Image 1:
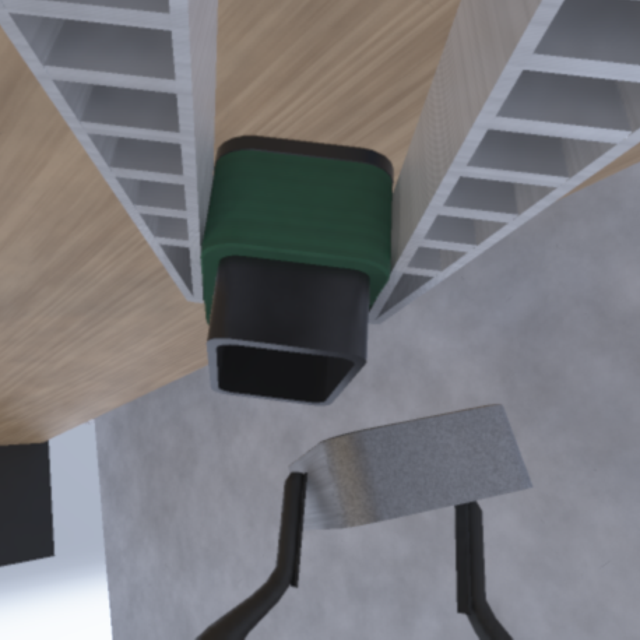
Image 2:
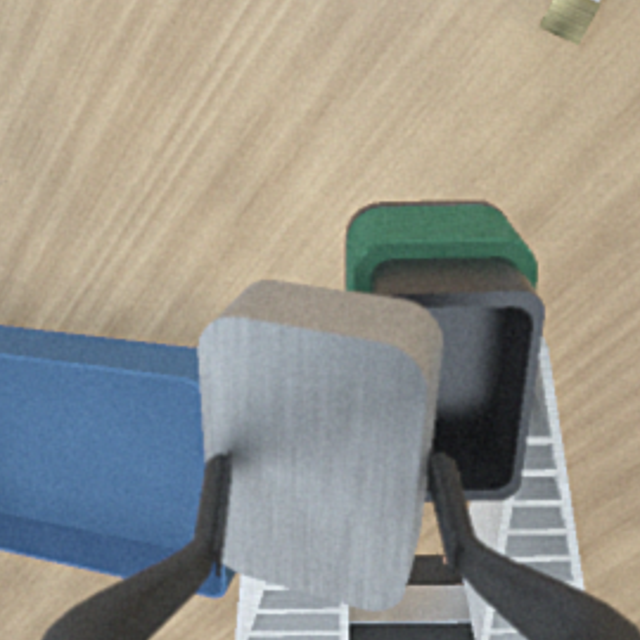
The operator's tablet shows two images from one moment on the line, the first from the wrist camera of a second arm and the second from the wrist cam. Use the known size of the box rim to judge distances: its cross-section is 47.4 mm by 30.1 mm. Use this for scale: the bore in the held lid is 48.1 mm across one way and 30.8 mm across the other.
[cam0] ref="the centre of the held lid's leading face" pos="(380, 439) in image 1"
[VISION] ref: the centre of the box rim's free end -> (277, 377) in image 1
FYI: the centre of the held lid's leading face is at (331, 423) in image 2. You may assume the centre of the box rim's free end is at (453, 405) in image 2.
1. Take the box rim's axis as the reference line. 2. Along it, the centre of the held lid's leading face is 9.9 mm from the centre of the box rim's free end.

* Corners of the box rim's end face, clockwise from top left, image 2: (376, 294), (548, 290), (518, 501), (372, 503)
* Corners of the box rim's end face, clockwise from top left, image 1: (205, 336), (372, 356), (328, 407), (211, 392)
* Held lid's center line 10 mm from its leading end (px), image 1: (393, 487)
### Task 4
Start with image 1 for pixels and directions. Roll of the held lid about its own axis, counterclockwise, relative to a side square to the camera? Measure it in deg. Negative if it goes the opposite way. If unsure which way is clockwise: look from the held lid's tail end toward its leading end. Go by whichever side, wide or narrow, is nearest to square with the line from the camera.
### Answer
-18
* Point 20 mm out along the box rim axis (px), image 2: (475, 473)
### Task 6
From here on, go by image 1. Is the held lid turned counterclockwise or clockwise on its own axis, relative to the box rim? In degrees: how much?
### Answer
Clockwise, 2 degrees
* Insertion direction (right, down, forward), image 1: [0.12, -0.92, 0.38]
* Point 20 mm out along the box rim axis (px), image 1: (268, 473)
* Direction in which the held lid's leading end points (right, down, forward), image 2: [0.32, -0.43, 0.84]
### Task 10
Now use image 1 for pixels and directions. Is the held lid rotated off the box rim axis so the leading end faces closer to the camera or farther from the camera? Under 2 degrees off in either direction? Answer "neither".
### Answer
Closer
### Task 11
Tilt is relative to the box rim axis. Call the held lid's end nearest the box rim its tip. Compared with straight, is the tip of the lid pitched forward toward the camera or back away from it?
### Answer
The tip is pitched forward toward the camera.
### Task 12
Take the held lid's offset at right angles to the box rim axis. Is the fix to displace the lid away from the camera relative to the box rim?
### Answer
No
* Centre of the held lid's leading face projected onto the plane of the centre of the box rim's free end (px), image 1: (381, 394)
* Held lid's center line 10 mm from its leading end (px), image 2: (314, 457)
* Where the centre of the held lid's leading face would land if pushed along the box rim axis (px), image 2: (330, 393)
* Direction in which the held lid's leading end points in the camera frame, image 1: [-0.20, -0.91, 0.37]
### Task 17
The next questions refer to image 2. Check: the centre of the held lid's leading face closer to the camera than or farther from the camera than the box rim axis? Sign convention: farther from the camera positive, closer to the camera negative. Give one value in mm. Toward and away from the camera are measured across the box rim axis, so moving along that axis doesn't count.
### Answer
-7
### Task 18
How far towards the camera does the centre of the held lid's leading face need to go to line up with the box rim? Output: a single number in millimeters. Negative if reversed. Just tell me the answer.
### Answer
-7
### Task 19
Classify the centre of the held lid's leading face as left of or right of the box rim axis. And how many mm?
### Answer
Left, 22 mm
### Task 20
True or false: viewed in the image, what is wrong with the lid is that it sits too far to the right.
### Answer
False
